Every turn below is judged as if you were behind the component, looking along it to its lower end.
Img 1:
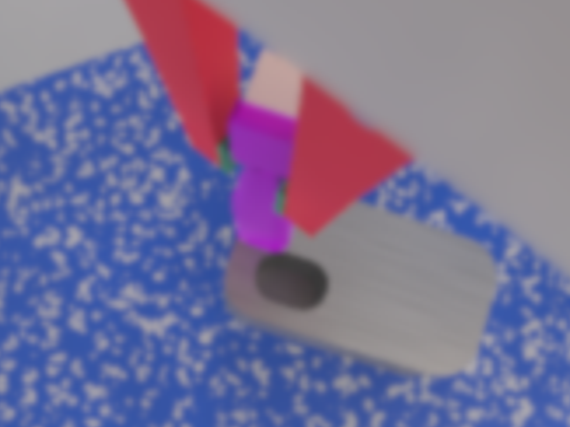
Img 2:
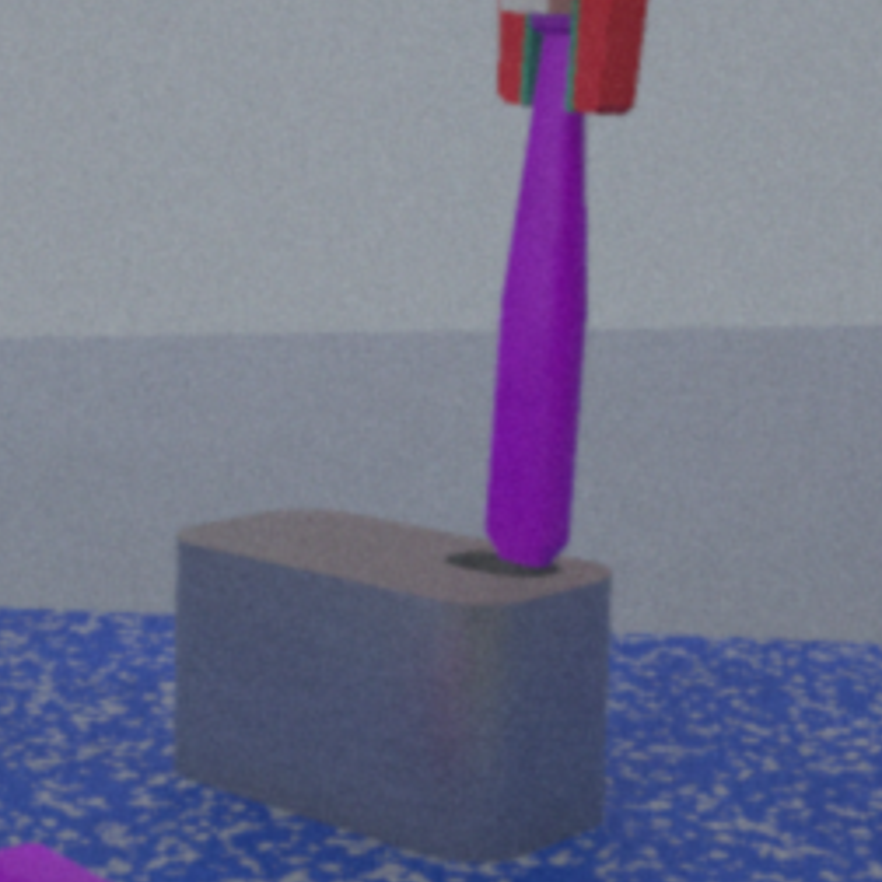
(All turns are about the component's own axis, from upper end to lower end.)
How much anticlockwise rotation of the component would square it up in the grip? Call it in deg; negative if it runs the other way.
-19.4

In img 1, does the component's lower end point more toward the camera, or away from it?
away

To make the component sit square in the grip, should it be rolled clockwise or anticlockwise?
clockwise
